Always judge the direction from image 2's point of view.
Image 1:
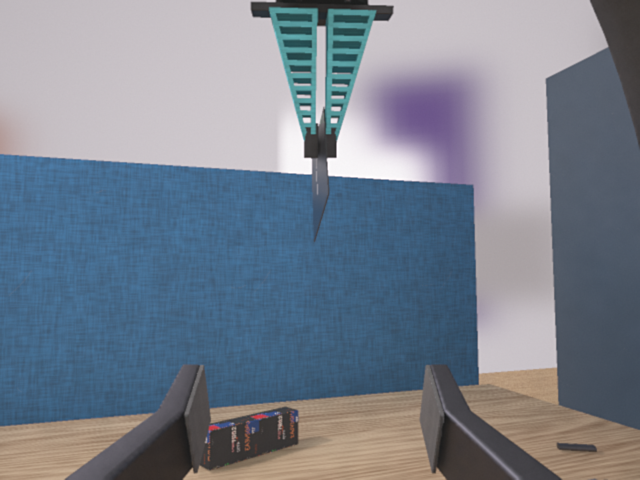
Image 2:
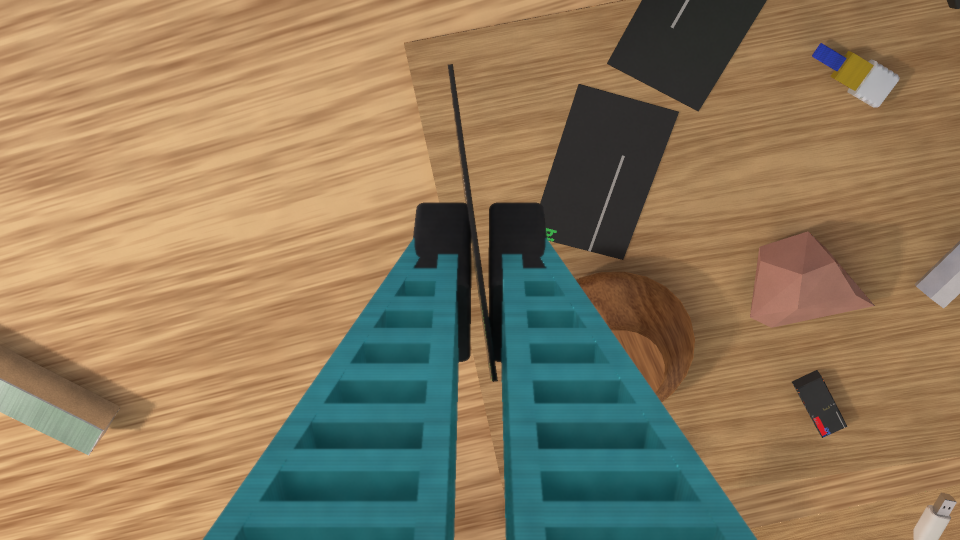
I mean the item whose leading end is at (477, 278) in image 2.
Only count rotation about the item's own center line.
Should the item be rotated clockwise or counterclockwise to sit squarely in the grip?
Clockwise
